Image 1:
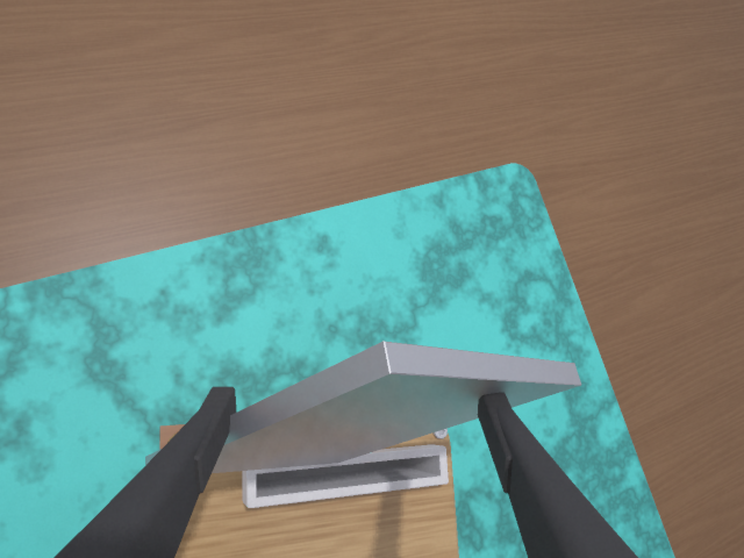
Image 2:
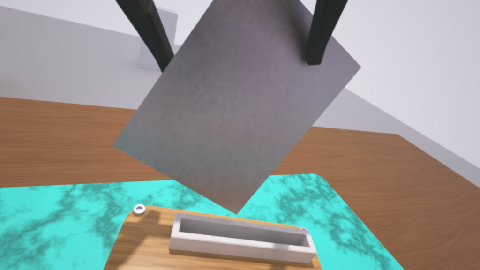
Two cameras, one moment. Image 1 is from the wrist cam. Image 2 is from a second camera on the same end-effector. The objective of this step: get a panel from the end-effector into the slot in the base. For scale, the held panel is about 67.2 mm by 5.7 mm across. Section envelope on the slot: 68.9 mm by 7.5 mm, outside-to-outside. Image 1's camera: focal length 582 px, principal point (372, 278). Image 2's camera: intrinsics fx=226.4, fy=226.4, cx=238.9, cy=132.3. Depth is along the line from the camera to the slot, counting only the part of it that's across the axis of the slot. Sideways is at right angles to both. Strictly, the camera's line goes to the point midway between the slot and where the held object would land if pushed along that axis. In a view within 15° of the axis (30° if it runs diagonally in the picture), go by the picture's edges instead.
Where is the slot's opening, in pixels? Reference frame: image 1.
(354, 475)
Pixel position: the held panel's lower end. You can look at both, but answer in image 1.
(253, 460)
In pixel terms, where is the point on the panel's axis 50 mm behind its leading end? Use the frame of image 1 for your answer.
(361, 419)
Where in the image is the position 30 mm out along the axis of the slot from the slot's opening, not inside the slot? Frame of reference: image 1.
(386, 486)
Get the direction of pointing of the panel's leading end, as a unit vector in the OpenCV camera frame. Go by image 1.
[-0.67, 0.40, 0.62]
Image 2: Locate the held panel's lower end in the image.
(181, 180)
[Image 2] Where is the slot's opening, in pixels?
(248, 232)
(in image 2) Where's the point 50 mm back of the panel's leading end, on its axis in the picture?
(245, 97)
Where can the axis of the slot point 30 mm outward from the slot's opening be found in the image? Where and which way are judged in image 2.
(268, 192)
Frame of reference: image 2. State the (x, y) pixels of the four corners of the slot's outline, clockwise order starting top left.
(181, 217), (305, 234), (310, 247), (179, 231)
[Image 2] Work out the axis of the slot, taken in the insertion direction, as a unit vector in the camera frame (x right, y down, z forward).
[-0.28, 0.83, 0.49]
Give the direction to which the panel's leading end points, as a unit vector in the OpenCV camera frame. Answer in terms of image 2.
[-0.61, 0.78, 0.14]
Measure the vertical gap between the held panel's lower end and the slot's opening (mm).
18.3 mm
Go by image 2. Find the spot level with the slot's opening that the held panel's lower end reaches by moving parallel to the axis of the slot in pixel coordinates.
(175, 206)
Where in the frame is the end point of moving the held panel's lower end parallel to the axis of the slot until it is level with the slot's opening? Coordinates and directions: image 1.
(243, 455)
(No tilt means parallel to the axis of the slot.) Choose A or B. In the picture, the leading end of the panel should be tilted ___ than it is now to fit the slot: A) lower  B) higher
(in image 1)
B
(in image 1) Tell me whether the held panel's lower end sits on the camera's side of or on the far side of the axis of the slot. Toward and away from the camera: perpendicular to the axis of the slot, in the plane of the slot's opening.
Camera's side
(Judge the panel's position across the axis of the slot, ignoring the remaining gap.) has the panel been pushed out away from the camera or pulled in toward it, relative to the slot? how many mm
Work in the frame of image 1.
pulled in toward the camera, 39.1 mm
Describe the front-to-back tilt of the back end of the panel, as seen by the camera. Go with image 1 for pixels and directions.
Leaning away from the camera
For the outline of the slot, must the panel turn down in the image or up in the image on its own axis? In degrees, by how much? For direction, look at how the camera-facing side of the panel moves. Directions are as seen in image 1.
Down, 1°
